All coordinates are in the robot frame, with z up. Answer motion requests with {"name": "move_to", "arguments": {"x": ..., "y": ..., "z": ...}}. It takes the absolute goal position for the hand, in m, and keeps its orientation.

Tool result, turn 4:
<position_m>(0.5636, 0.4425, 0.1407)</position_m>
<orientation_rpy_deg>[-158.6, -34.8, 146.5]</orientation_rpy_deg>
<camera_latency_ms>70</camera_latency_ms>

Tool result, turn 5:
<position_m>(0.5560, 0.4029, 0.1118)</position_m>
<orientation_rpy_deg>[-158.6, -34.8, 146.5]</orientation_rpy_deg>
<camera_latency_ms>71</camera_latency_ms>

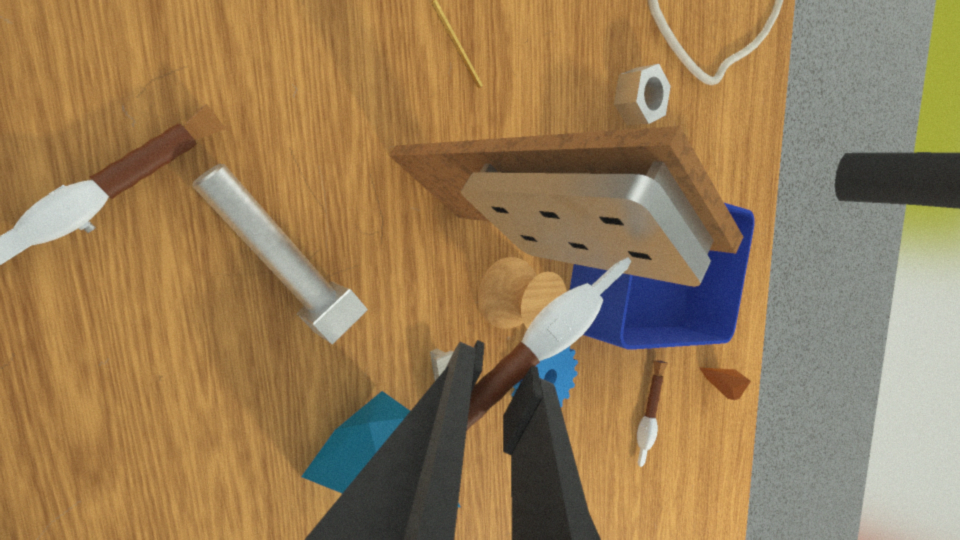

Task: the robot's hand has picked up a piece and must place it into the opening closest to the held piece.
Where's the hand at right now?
(0.5560, 0.4029, 0.1118)
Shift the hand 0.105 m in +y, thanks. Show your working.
Now at (0.5560, 0.4029, 0.1118)
Move by (0.0000, 0.1050, 0.0000)
x: 0.5560 + 0.0000 = 0.5560
y: 0.4029 + 0.1050 = 0.5079
z: 0.1118 + 0.0000 = 0.1118
Final answer: {"name": "move_to", "arguments": {"x": 0.5560, "y": 0.5079, "z": 0.1118}}
